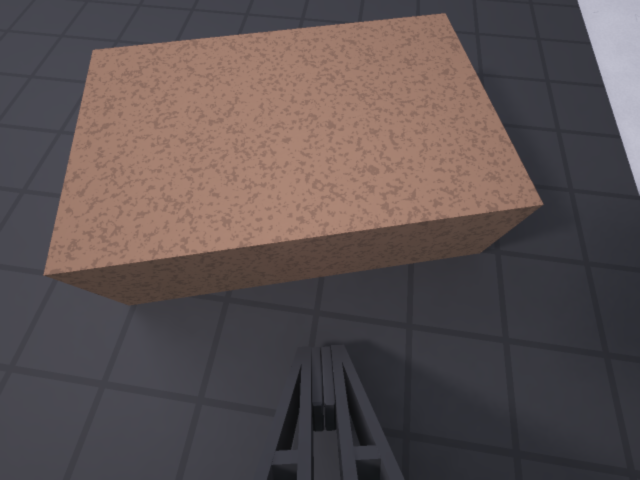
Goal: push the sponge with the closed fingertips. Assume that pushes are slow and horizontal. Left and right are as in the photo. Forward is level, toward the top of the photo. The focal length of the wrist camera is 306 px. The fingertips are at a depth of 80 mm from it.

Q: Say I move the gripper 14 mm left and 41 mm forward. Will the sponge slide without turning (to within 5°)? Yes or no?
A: No
